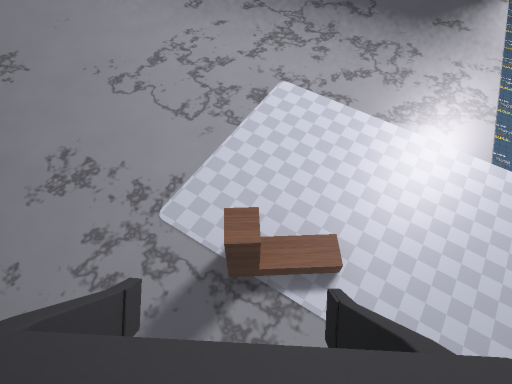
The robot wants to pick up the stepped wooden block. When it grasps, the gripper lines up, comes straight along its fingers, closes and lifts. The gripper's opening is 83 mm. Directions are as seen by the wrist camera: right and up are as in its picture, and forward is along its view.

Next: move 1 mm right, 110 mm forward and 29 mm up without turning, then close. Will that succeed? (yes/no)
yes

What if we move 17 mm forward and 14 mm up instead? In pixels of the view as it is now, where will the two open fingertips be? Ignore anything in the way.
(152, 263) and (318, 272)

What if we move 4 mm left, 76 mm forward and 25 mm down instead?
(174, 302) and (296, 308)

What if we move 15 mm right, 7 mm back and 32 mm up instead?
(170, 234) and (365, 244)

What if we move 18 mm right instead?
(181, 303) and (366, 313)

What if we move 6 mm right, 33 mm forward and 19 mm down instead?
(172, 318) and (324, 326)

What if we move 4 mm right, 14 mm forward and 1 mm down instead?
(159, 295) and (328, 305)
